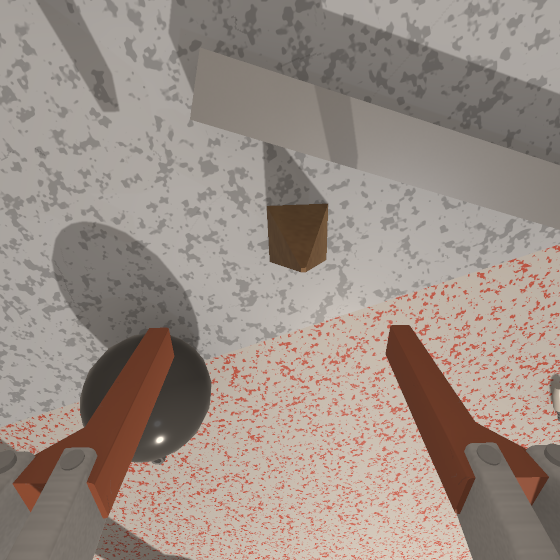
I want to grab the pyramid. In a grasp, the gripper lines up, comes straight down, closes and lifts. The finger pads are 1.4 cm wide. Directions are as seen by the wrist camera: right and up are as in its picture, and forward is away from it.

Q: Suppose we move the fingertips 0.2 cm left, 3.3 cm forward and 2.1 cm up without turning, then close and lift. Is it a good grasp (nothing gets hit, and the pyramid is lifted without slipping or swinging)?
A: No.
